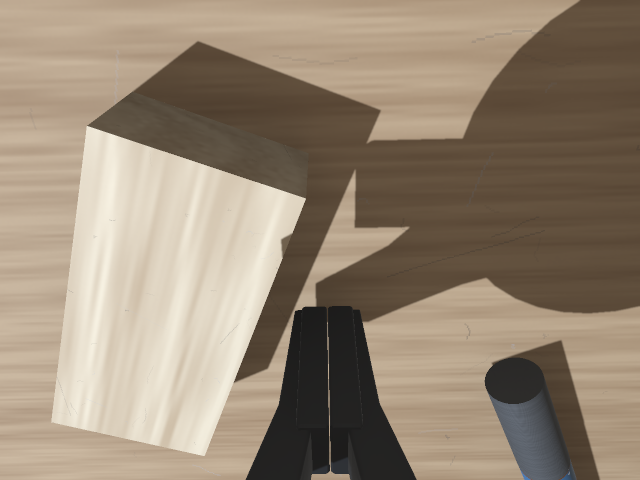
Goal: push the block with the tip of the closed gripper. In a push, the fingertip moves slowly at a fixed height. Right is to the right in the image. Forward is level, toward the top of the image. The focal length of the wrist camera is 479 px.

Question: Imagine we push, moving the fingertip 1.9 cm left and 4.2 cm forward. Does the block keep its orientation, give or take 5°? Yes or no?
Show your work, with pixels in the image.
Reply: The push goes from (327, 328) to (241, 184).
In the image, it goes mostly up.
The center of mass is at (172, 295). Projected to the push's height, it's at (176, 285).
The push's line passes right of the center of mass.
Pushing up, right of the center of mass, turns it counterclockwise.
Answer: No
